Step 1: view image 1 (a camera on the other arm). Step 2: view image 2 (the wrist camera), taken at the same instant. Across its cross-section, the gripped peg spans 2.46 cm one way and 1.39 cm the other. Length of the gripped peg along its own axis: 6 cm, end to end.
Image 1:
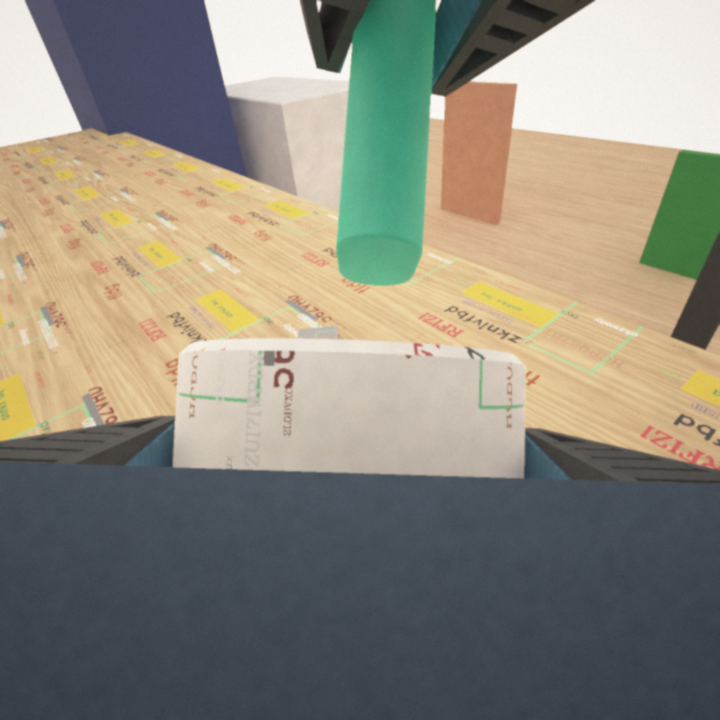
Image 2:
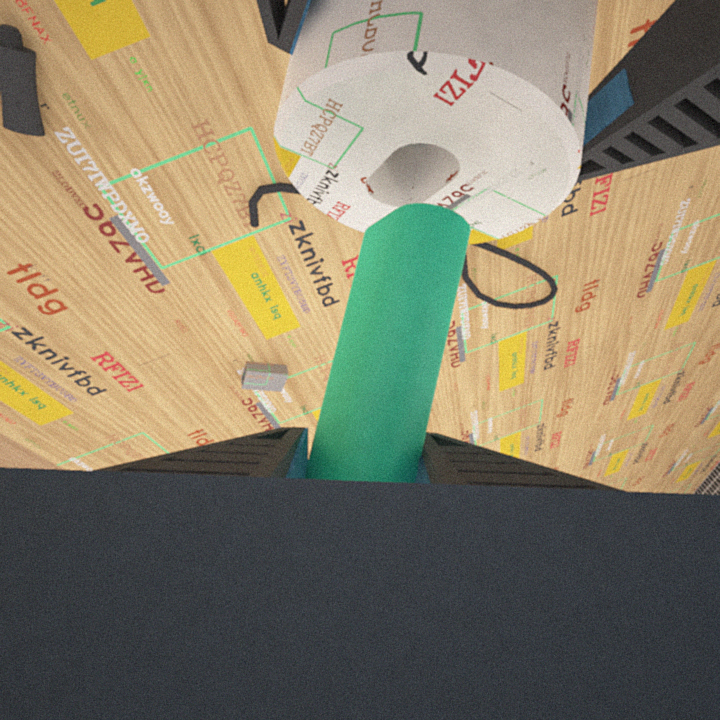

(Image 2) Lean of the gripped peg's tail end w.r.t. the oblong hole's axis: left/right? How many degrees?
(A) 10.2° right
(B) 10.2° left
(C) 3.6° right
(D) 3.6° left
D
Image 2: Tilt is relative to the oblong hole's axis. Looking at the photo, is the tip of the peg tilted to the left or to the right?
To the right.
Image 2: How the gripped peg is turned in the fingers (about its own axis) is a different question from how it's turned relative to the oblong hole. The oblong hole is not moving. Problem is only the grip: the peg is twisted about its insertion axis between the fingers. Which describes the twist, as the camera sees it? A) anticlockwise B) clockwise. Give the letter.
B
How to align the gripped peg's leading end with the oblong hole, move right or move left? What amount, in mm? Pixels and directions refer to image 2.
2.6 mm left
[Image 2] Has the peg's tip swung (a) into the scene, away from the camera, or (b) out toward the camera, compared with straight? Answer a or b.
b
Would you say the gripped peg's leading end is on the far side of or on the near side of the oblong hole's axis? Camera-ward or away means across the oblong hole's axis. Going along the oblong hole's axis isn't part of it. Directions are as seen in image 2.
Near side
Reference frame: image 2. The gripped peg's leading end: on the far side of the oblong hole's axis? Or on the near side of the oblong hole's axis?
Near side
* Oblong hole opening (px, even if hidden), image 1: (365,354)
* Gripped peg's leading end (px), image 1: (377,265)
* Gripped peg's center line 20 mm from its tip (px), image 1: (384,156)
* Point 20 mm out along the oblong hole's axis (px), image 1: (369,250)
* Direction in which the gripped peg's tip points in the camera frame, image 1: [-0.07, 0.99, -0.12]
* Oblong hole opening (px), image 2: (409,179)
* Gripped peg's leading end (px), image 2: (414,230)
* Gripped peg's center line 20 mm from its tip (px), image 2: (389,335)
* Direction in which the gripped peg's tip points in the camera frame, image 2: [0.23, -0.97, 0.10]
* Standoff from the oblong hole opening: 14.9 mm
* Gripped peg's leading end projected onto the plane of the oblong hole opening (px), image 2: (426,157)
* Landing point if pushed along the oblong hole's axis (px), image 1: (374,352)
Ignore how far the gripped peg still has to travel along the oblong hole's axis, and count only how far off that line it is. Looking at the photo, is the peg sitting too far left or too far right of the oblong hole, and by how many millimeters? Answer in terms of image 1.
Too far right, 1.5 mm
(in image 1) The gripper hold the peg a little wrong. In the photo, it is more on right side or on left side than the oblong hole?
Right side
